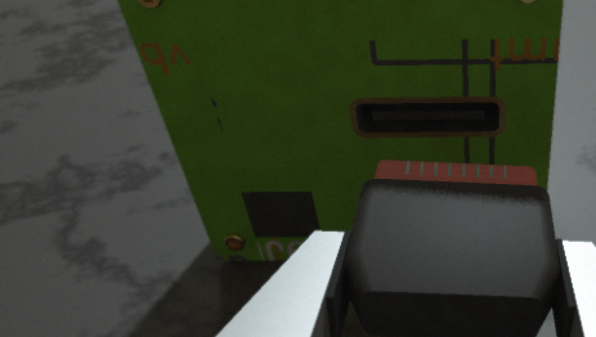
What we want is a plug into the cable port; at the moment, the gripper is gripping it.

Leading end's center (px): (456, 176)
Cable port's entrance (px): (428, 117)
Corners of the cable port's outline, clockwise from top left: (354, 103), (499, 102), (499, 131), (359, 132)
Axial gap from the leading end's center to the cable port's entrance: 17 mm
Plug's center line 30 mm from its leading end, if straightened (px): (451, 311)
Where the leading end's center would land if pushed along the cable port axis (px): (458, 123)

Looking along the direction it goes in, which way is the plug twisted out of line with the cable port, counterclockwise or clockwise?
It's twisted 4° clockwise out of line.

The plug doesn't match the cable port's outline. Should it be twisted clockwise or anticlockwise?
anticlockwise

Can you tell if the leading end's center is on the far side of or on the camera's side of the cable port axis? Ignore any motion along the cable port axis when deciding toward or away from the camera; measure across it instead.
Far side

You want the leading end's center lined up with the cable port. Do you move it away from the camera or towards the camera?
Towards
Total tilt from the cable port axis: 0 degrees
